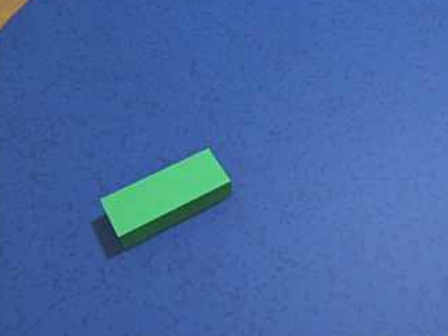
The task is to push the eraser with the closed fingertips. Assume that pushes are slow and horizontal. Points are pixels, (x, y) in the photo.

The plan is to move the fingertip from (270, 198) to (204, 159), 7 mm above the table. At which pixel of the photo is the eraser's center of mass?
(168, 197)

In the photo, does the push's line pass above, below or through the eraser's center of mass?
Above it

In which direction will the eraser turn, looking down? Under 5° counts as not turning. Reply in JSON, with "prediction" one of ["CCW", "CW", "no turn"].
{"prediction": "CCW"}
